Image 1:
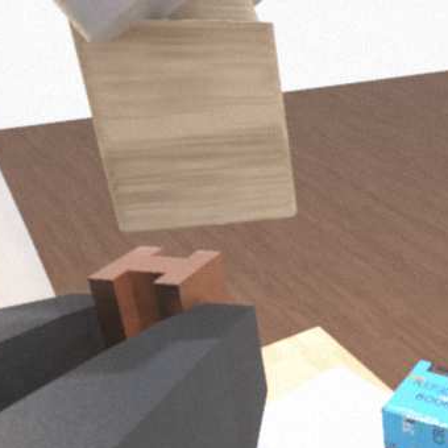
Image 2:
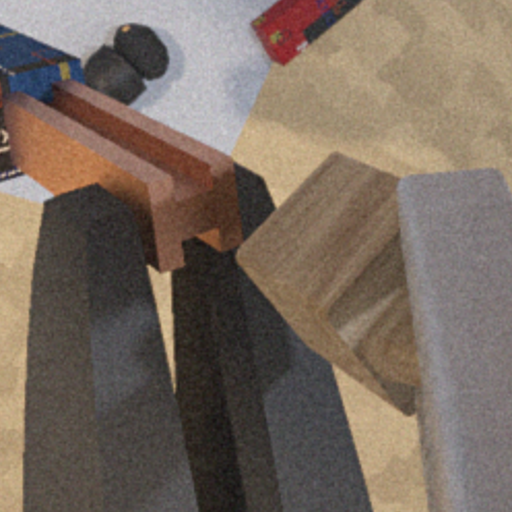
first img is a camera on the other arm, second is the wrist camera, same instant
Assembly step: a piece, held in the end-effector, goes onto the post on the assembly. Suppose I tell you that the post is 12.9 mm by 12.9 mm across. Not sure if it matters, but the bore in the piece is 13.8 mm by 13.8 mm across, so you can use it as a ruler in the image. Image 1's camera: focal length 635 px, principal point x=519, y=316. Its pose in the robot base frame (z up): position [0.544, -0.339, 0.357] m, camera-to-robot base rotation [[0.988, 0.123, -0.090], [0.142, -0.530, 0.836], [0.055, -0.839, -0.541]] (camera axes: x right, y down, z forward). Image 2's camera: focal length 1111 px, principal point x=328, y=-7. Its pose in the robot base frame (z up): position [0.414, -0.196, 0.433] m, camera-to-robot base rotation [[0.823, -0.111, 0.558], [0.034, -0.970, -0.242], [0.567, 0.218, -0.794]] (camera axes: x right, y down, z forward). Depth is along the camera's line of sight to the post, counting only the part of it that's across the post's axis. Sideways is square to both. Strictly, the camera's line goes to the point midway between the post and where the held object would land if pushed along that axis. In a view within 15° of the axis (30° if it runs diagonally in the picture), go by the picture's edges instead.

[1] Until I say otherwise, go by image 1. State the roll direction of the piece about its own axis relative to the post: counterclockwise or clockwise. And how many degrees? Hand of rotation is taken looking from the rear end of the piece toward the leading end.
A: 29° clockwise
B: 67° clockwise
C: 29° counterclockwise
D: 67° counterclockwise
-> C
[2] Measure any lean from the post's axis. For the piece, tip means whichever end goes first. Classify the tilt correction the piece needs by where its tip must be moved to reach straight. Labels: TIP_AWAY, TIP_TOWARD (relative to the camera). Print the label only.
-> TIP_AWAY
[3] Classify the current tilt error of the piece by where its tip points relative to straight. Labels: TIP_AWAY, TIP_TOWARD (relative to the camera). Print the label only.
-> TIP_TOWARD
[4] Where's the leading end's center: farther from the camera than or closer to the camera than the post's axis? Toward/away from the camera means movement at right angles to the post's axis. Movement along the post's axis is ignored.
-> Closer
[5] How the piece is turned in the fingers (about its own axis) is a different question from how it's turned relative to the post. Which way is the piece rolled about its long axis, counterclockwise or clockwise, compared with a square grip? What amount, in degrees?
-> Counterclockwise, 29°
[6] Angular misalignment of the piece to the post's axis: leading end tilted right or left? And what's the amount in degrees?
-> Right, 1°
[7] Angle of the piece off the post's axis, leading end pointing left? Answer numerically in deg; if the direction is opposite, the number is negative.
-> -1
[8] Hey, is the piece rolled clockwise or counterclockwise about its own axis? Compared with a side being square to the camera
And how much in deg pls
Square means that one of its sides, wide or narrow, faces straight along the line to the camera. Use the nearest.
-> Counterclockwise, 1°
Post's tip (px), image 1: x=158, y=264
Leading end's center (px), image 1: x=209, y=205
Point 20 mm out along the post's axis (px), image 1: x=129, y=127
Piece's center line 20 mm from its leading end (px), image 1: x=179, y=41
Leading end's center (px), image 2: x=323, y=249
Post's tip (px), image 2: x=197, y=214
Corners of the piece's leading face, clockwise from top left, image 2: x=335, y=146, x=406, y=244, x=311, y=351, x=230, y=254
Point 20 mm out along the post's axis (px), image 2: x=273, y=260
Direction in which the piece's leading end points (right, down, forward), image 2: [-0.53, -0.10, 0.84]
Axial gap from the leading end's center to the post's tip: 11.6 mm
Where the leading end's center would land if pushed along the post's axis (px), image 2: x=278, y=224
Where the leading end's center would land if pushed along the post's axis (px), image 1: x=222, y=284
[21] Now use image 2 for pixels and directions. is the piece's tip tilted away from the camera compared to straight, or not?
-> yes
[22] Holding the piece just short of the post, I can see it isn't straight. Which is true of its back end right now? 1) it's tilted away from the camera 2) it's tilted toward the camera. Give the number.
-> 2
